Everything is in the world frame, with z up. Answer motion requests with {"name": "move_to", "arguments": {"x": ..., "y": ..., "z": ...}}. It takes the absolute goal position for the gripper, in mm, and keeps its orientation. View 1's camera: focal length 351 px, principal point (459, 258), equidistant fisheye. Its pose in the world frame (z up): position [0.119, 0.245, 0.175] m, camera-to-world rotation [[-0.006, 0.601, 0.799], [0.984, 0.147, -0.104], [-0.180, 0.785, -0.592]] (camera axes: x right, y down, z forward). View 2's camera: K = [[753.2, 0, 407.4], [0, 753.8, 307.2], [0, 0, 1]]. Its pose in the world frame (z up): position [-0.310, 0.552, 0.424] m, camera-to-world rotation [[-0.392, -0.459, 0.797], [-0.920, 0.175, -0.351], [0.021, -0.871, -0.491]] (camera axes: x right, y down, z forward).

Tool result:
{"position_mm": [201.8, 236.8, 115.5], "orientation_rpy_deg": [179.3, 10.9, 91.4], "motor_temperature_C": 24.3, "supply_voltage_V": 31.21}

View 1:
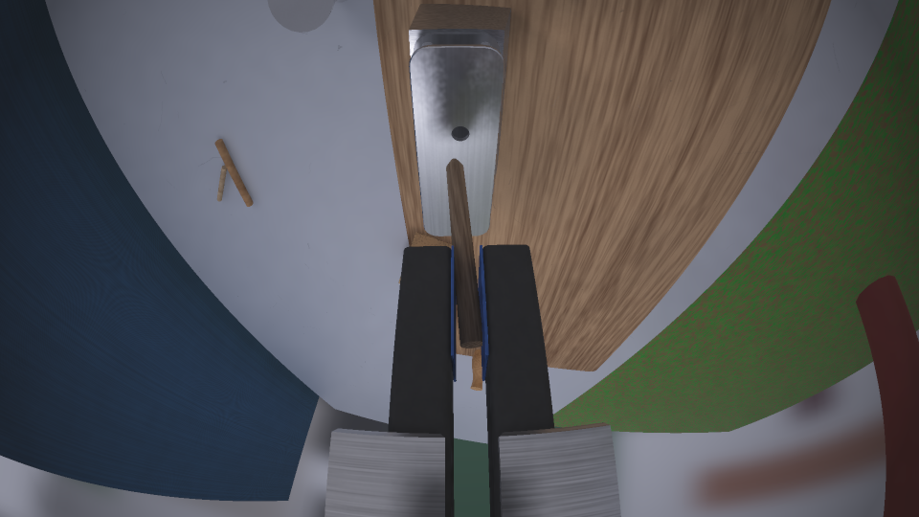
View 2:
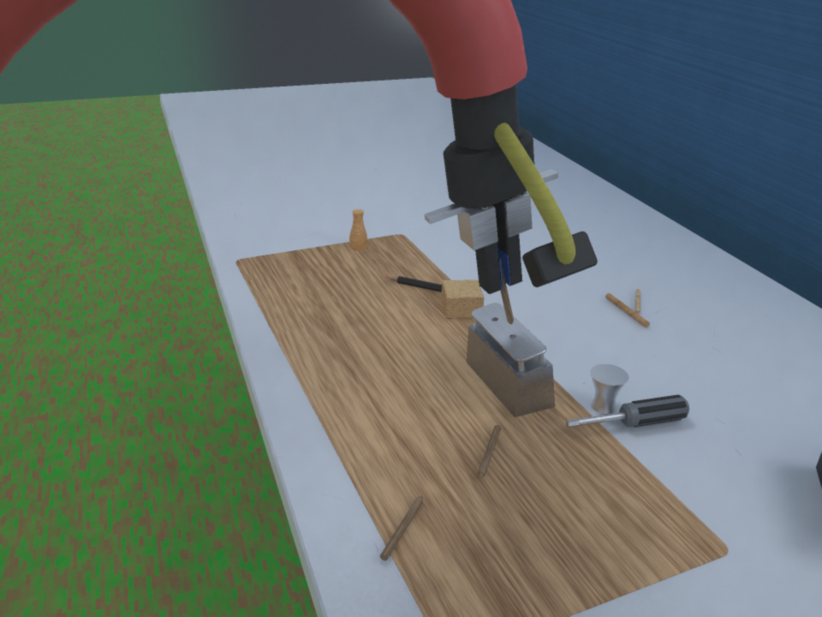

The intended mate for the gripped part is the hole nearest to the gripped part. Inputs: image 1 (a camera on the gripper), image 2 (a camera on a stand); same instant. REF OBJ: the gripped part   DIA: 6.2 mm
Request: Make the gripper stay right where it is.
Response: {"name": "move_to", "arguments": {"x": 201.8, "y": 236.8, "z": 115.5}}
